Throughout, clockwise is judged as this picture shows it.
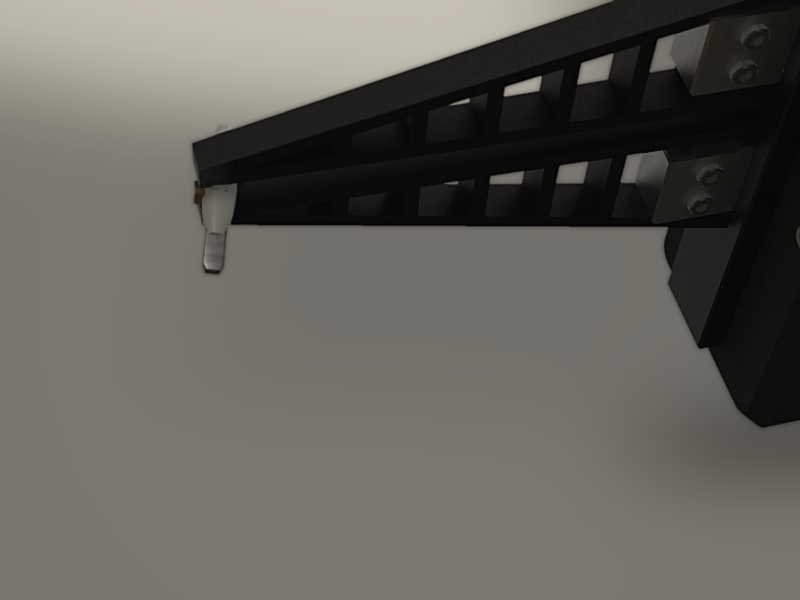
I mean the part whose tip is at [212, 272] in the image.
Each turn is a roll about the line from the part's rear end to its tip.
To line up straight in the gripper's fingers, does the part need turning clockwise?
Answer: No
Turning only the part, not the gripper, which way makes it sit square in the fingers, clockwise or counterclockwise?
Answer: Counterclockwise
